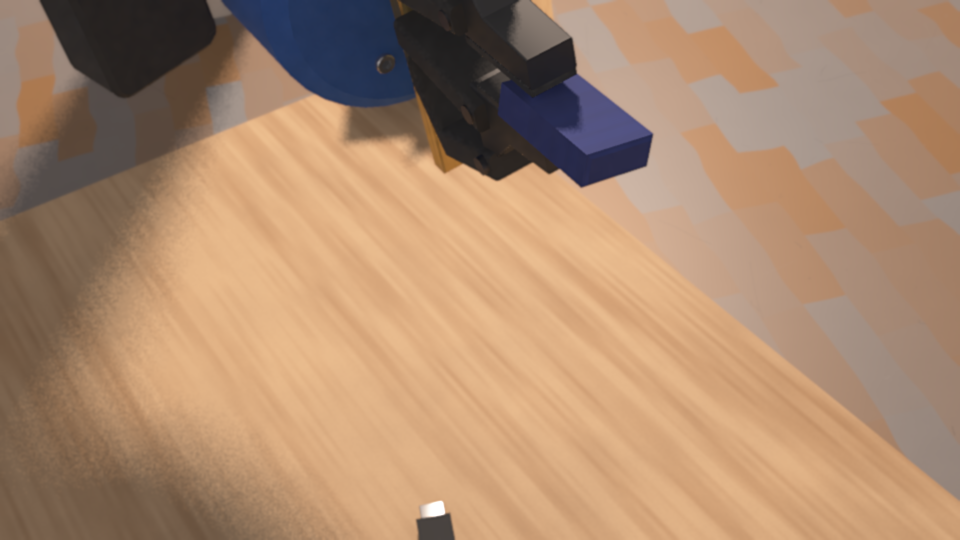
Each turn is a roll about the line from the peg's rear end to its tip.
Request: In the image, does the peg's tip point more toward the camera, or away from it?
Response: toward
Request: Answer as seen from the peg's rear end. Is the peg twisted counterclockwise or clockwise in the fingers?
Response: counterclockwise
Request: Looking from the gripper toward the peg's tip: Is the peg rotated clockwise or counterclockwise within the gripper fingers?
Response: counterclockwise
